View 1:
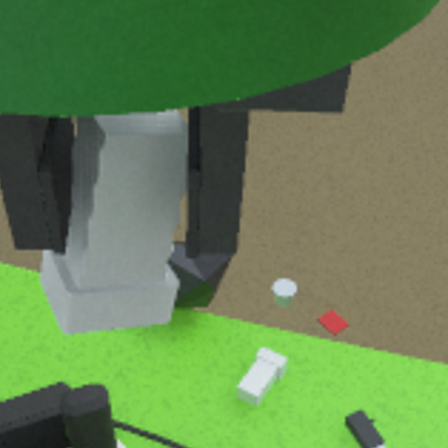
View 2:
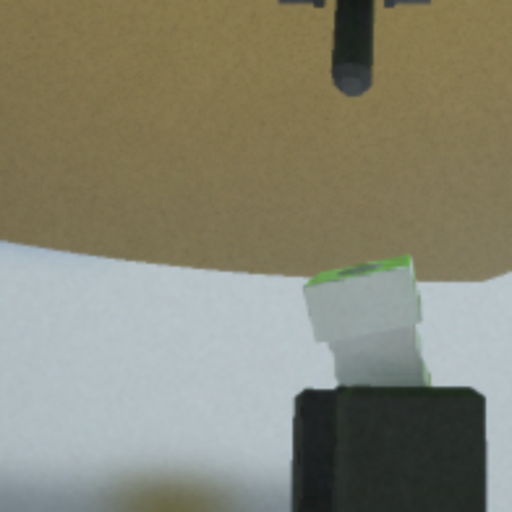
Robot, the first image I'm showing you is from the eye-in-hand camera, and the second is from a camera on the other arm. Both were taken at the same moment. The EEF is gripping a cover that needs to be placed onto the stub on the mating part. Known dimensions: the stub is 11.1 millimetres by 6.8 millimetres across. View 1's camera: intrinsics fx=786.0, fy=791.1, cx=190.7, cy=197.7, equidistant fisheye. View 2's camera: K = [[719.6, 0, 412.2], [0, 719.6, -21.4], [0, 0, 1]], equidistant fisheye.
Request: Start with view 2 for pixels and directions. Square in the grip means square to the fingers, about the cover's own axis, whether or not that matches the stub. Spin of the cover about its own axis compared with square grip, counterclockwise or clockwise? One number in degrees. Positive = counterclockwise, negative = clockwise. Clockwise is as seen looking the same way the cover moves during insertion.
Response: +25
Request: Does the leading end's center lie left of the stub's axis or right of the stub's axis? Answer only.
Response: Right
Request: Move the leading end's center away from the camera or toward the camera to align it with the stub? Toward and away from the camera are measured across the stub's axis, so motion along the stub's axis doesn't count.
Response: Toward
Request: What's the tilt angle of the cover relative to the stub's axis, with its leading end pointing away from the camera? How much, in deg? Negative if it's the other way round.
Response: -16
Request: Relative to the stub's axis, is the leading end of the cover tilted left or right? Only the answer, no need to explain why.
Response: Left
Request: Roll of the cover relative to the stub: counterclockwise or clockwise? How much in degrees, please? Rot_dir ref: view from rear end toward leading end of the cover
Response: Counterclockwise, 2°
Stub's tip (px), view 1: x=83, y=395
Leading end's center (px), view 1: x=103, y=301
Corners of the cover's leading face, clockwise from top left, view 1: x=38, y=278, x=139, y=270, x=171, y=324, x=62, y=336
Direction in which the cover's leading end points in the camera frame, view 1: [-0.21, 0.85, 0.48]
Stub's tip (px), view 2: x=351, y=87
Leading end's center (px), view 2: x=359, y=269
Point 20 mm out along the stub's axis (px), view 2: x=346, y=199
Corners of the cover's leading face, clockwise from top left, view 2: x=300, y=286, x=318, y=272, x=410, y=253, x=409, y=264
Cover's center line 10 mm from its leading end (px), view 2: x=373, y=327
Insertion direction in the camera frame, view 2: [0.00, -0.82, 0.57]
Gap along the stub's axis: 29.8 mm
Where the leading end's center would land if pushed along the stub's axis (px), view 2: x=364, y=105
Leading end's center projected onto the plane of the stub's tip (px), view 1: x=114, y=379
